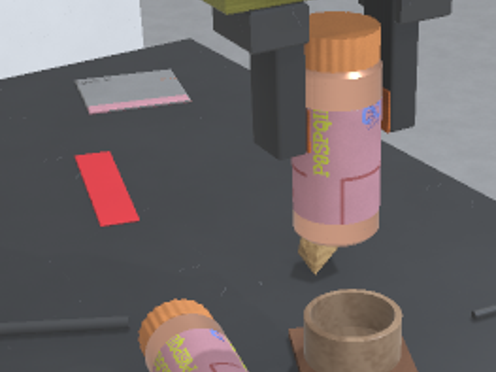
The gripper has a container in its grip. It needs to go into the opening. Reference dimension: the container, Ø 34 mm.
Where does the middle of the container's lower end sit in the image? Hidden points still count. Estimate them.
(336, 228)
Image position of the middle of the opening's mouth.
(352, 314)
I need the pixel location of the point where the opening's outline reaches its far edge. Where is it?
(352, 292)
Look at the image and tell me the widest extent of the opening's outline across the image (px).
85
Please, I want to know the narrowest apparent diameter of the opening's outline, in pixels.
45
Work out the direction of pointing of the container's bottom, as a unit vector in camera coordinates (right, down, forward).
[-0.01, 0.83, 0.55]
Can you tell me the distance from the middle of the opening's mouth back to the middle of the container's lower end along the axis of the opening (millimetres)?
41.8
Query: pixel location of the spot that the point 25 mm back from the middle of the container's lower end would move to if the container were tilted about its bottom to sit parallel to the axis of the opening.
(336, 170)
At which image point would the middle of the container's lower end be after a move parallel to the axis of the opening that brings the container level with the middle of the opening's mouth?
(336, 317)
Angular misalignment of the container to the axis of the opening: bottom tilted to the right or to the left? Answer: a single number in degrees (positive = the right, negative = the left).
0
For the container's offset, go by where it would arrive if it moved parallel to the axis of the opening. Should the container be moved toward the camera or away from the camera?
away from the camera
